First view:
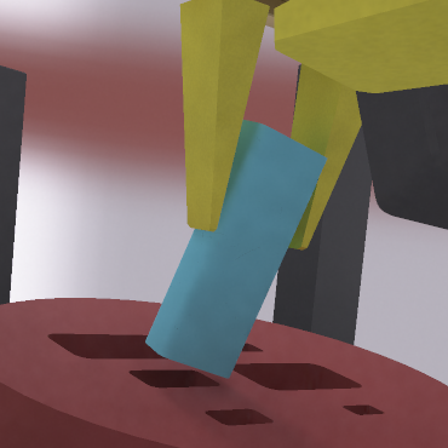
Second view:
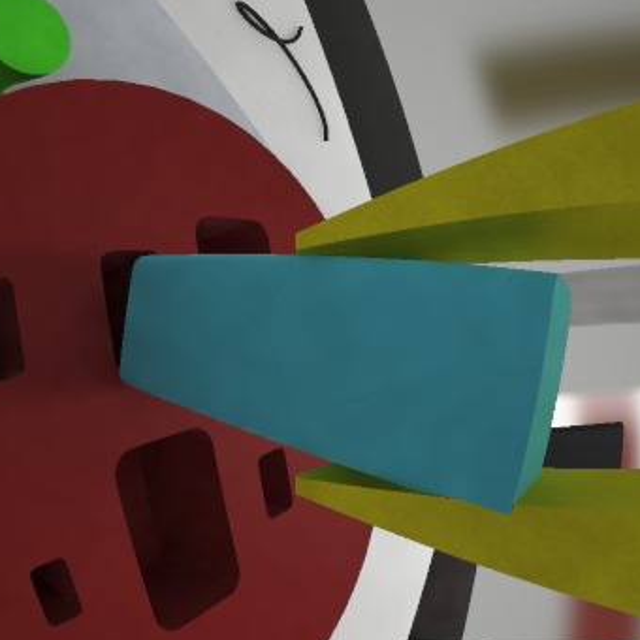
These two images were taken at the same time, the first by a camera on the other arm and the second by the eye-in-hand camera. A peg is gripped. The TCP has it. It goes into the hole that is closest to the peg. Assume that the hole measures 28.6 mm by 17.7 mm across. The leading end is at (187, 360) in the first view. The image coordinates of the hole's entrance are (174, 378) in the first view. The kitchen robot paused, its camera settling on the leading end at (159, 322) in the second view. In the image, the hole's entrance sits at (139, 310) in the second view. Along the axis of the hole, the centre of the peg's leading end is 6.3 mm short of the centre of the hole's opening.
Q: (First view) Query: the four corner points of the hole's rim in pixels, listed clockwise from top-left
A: (124, 370), (194, 369), (224, 386), (152, 388)

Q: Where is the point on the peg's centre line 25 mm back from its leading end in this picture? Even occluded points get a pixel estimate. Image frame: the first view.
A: (217, 292)

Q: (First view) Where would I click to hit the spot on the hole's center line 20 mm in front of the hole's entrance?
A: (185, 320)

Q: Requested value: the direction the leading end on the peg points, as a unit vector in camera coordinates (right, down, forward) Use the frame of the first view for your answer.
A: [-0.41, 0.91, 0.09]

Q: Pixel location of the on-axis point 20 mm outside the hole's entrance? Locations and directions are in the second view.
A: (194, 293)

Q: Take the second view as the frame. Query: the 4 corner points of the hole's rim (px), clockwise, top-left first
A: (98, 251), (160, 250), (178, 364), (118, 377)

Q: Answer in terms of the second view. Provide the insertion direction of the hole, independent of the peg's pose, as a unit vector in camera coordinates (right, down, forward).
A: [-0.77, 0.06, 0.63]

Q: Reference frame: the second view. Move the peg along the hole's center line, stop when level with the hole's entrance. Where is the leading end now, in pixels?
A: (143, 326)

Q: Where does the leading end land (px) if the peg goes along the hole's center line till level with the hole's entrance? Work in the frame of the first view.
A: (184, 377)

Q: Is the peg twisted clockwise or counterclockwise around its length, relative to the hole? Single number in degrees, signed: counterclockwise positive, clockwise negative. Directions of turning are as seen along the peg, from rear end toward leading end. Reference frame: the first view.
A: -11

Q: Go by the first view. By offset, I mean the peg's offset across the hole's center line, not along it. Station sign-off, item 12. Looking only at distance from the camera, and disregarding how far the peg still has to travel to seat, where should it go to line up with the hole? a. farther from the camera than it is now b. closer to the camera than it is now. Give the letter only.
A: b

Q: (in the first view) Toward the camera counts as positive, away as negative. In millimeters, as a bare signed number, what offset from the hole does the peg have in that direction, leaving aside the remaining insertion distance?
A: -2.7

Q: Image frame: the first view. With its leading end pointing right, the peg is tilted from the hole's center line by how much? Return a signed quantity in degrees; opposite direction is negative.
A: -13

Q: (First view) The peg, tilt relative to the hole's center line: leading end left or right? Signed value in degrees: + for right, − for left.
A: -13

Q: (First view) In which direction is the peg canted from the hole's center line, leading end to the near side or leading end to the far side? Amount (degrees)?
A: 5° to the near side

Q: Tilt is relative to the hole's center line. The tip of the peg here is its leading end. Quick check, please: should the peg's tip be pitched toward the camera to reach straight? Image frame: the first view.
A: No
